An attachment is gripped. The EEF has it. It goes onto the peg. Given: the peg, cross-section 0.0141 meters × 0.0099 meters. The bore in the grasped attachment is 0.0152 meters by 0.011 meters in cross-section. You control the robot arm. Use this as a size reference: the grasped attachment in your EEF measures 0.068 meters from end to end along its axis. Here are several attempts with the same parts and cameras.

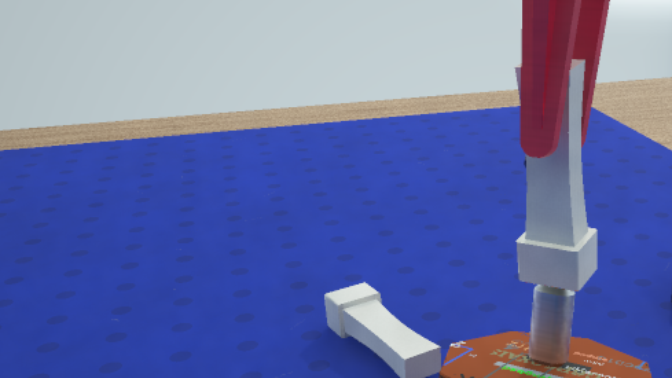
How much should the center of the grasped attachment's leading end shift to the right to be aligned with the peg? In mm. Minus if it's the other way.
-1

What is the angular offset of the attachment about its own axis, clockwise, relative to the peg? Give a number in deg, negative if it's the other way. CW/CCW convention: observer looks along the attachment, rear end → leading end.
0

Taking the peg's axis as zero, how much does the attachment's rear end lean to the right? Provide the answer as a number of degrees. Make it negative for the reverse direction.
-7

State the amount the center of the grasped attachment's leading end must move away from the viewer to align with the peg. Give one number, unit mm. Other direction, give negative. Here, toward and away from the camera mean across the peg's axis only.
5

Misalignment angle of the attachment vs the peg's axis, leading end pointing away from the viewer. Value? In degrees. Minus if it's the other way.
15

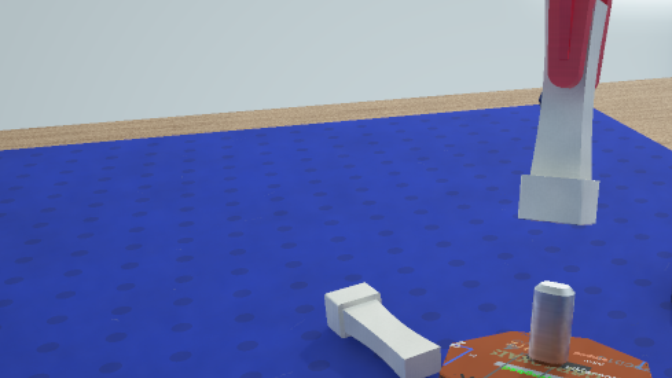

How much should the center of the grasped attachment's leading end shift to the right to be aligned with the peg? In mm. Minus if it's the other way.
2

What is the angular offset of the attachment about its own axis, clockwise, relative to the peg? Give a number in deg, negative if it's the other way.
-1

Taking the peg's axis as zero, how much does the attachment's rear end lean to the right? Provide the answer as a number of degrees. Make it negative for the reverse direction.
-1

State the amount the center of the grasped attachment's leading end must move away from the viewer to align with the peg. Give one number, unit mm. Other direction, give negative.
2

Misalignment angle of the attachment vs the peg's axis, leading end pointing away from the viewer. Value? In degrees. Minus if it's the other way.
-7

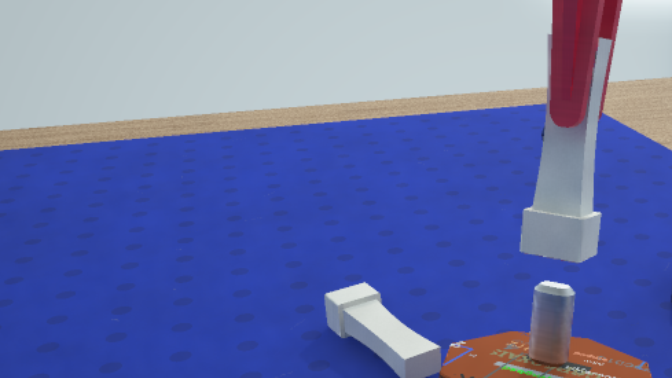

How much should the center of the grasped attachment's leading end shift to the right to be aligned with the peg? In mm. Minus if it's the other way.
0

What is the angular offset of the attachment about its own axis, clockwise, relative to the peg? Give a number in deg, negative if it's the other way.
0

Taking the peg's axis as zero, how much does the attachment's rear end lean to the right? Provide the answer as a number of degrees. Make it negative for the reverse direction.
0

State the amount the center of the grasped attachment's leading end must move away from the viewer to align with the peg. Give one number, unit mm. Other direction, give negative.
0

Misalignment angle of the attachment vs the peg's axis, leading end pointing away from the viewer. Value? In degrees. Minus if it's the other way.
0

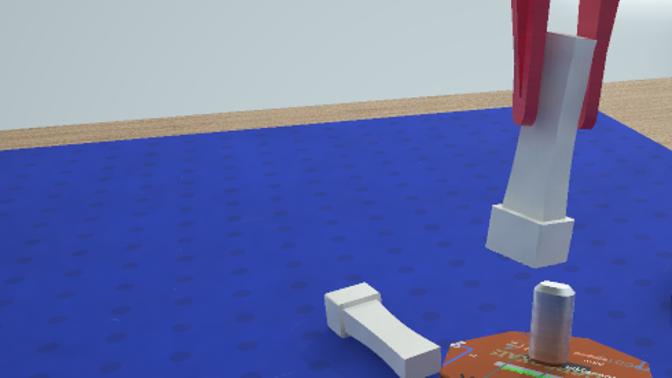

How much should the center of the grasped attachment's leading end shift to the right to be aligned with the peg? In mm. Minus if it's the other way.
10

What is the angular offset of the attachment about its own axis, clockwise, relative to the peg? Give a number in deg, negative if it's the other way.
15

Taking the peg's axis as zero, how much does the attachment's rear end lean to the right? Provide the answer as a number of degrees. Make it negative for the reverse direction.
5

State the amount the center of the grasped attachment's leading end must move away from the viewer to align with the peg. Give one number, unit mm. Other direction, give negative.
8

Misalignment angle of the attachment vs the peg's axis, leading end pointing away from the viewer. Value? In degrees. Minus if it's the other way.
4

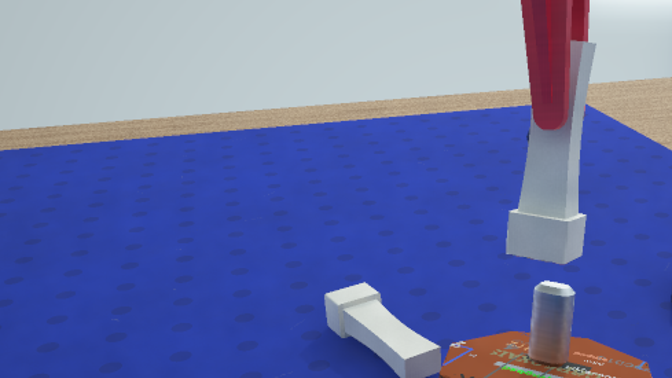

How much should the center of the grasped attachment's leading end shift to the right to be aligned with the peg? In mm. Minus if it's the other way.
5

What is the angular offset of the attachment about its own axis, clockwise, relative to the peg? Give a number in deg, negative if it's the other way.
-1

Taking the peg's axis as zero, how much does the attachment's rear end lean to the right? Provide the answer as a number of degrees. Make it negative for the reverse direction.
0

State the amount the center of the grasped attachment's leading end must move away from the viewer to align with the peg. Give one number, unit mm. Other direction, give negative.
-2

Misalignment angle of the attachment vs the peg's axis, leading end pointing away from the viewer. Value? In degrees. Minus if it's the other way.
0

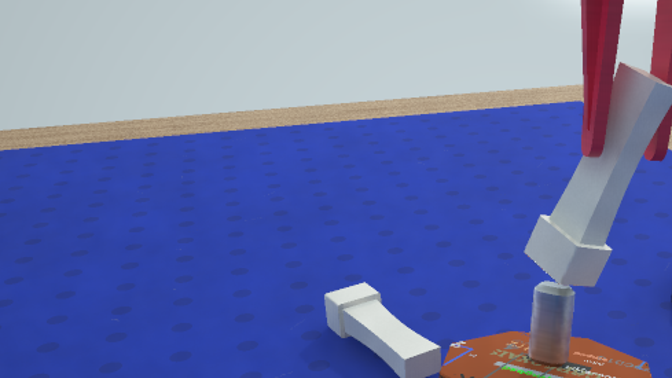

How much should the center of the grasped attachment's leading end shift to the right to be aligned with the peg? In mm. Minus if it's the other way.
-1

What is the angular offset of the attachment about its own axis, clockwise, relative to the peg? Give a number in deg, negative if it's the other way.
26

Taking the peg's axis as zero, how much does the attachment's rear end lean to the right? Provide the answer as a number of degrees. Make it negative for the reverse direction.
18

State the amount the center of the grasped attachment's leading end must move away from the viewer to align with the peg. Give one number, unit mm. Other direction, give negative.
-2

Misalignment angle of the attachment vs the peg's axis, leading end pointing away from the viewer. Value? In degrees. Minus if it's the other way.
7
